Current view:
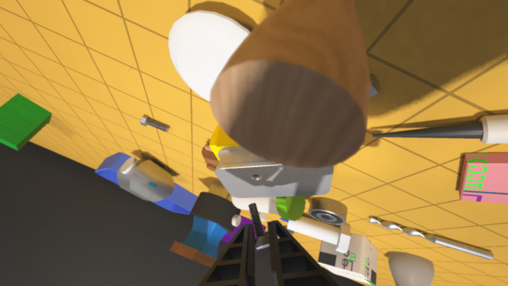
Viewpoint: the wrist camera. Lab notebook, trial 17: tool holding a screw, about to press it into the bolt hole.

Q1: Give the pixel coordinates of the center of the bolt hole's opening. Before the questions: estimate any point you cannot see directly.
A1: (256, 177)
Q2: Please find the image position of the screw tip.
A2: (252, 204)
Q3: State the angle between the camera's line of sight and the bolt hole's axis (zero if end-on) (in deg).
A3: 63
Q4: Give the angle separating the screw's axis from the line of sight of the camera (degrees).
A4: 74
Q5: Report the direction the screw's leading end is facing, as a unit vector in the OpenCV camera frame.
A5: [-0.27, -0.81, 0.51]
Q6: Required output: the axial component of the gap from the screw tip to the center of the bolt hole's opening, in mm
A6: 17.0
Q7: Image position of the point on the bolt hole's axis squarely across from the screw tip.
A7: (255, 203)
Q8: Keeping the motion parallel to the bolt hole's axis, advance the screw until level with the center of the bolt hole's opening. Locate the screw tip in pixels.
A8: (253, 177)
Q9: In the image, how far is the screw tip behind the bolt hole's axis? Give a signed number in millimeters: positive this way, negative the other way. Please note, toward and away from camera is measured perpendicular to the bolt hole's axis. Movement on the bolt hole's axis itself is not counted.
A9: 0.9
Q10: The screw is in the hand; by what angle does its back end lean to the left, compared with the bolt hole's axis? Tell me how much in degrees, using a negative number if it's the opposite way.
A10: -18
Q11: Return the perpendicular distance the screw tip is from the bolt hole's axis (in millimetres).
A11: 2.0
